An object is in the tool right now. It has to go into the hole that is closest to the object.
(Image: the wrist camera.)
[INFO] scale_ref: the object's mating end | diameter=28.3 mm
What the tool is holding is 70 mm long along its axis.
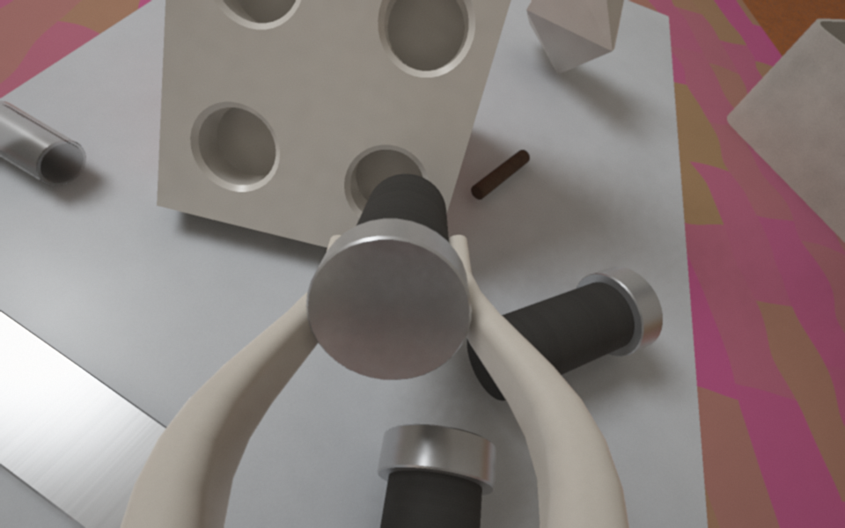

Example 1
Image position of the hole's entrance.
(386,188)

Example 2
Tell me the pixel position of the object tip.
(406,213)

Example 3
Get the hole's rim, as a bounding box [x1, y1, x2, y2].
[349, 150, 424, 223]

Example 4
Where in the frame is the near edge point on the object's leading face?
(414,174)

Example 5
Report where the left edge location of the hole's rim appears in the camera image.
(349,180)

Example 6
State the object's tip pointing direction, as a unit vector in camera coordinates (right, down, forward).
[0.02, -0.41, 0.91]

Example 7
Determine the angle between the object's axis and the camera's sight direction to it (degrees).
18

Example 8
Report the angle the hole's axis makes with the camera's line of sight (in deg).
15

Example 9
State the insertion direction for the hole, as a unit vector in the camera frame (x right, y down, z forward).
[0.00, -0.40, 0.92]

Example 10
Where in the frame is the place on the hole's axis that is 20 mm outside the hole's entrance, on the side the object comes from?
(382,202)

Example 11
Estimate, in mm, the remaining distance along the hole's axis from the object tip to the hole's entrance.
Hard to tell from nearly end-on: probably 5 to 24 mm. A side view would settle it.

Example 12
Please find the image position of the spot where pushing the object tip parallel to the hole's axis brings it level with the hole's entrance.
(407,200)

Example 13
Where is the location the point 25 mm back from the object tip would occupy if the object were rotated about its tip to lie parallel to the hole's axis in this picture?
(403,237)

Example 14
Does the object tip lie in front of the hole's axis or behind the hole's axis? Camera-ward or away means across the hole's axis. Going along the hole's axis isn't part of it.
behind

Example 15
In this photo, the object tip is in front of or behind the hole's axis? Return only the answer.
behind

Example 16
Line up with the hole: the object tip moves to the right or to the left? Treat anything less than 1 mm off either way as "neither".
left

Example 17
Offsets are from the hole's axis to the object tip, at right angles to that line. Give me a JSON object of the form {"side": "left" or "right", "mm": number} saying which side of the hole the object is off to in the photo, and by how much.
{"side": "right", "mm": 8.7}

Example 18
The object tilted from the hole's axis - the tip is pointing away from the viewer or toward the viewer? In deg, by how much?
1° toward
